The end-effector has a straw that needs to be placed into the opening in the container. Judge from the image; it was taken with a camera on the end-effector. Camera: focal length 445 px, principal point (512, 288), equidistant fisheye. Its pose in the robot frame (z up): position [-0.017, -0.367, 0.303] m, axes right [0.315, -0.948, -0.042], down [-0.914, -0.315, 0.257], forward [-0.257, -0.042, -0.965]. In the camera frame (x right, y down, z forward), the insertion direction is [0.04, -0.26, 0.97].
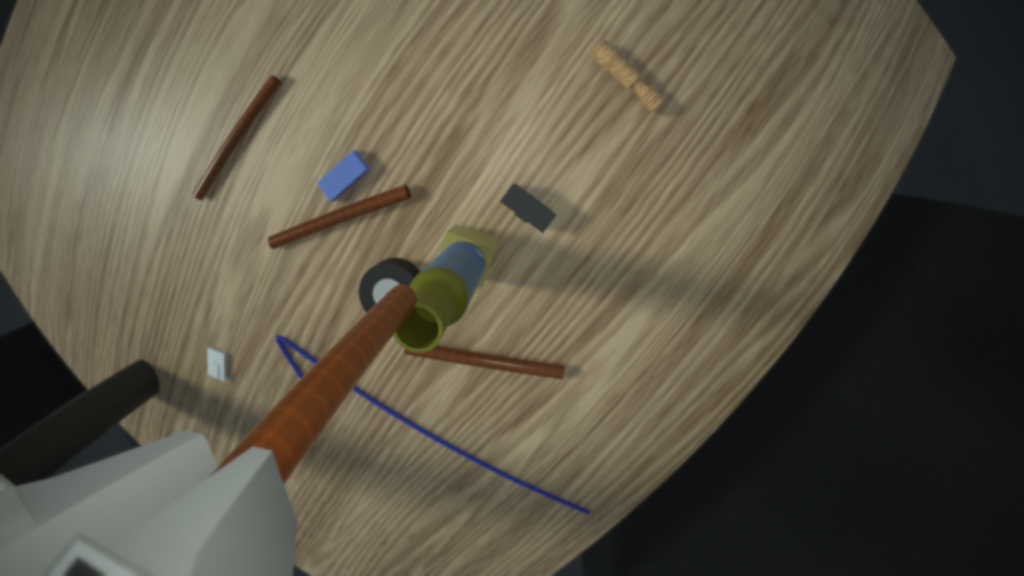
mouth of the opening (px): (416, 327)
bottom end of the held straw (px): (402, 298)
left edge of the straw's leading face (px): (388, 298)
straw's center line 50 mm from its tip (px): (351, 356)
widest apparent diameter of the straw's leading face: 29 px
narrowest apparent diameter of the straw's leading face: 27 px
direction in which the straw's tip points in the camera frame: [0.04, -0.28, 0.96]
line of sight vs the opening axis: 24.8°
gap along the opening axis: 0.3 mm
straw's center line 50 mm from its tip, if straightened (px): (351, 352)
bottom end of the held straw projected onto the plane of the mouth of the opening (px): (402, 298)
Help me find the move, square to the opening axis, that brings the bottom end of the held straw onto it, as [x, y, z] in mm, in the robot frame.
[-9.2, -7.7, 0.0]
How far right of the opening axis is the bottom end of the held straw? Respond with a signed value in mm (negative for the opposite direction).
-4.4
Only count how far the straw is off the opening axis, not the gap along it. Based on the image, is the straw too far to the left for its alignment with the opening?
Yes
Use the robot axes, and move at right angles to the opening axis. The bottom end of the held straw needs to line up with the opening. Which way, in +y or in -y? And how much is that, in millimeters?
-y, 7.7 mm
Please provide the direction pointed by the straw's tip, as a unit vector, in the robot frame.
[0.02, 0.01, -1.00]
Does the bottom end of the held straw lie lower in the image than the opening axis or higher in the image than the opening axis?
higher
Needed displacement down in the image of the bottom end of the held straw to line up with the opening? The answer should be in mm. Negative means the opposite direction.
11.2
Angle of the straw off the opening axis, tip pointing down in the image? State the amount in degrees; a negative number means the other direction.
-1.3
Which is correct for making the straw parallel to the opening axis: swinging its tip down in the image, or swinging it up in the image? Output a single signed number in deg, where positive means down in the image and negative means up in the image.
1.3
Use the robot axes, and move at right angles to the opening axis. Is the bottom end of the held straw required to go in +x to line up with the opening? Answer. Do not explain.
no
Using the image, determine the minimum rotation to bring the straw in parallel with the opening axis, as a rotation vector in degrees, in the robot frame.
[0, 1, 0]
